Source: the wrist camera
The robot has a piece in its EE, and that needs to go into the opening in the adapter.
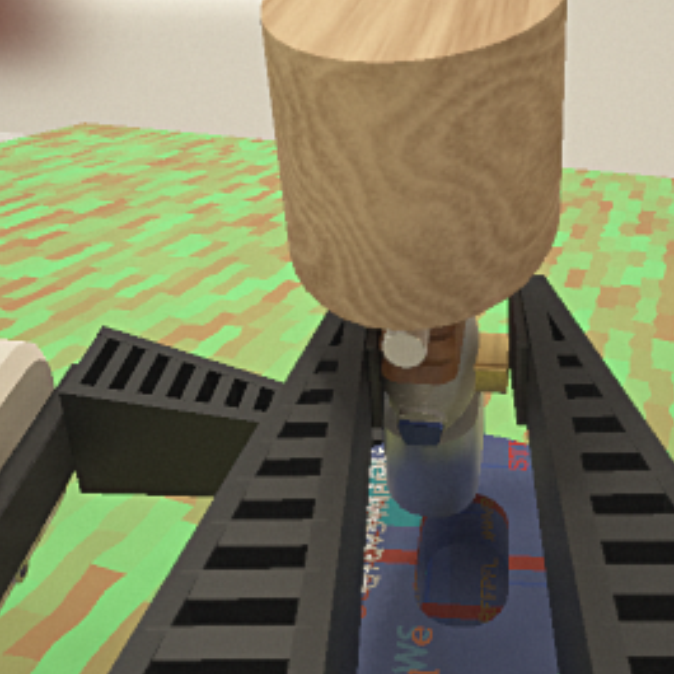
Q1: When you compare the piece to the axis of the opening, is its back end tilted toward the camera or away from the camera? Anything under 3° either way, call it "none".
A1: none
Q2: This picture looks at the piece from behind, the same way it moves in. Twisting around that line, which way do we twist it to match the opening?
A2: Counterclockwise.
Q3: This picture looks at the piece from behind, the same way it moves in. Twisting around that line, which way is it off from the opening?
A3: Clockwise.
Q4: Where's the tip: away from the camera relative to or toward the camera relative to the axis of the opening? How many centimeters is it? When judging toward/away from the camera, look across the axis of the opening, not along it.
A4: away, 0.74 cm
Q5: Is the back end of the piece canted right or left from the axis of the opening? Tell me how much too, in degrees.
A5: right, 1°
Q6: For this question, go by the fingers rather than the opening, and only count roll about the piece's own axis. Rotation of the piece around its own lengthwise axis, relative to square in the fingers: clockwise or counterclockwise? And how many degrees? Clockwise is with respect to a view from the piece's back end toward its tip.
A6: clockwise, 8°
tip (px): [437, 457]
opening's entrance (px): [462, 554]
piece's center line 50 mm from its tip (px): [426, 202]
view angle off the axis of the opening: 39°
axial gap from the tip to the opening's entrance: 1.46 cm
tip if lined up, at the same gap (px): [459, 491]
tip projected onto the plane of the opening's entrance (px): [441, 519]
